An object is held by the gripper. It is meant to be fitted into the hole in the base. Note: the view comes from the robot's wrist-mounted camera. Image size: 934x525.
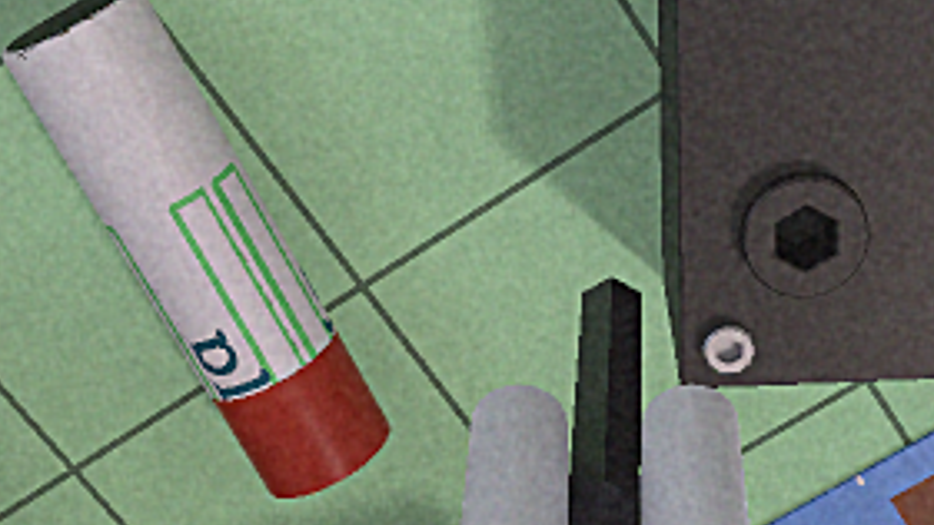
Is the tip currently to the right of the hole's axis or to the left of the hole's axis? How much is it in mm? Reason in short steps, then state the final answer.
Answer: Tip at (611, 306), hole at (806, 239)
Gap along the axis ≈ 11.3 mm
Pushed straight in, it lands at (608, 266)
Its miss has a component of 199.3 px to the left
Scale that way ≈ 9.07 px/mm
Offset = 199.3 / 9.07 = 22.0 mm
Answer: Left, 22.0 mm

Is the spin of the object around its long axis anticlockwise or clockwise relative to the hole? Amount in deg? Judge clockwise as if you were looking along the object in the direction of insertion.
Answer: Clockwise, 2°

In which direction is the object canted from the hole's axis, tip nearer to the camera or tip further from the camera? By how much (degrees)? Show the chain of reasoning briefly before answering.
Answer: If it were straight, the object would be seen about 23° from end-on
It's seen about 24° from end-on
Its back end leans 24 - 23 = 1° further from the camera, so its tip points nearer to the camera
Answer: Nearer, 1°

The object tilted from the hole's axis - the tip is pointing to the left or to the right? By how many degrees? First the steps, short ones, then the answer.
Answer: Tip at (611, 306)
30 mm back along its center line: (606, 440)
If it were straight, that would be at (623, 433)
The difference has a component of 18.4 px to the left
At about 10.92 px/mm, that's 18.4 / 10.92 = 1.7 mm
Its back end leans asin(1.7 / 30) = 3° that way, so its tip points to the right
Answer: Right, 3°
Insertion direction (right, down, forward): [-0.03, -0.46, 0.89]
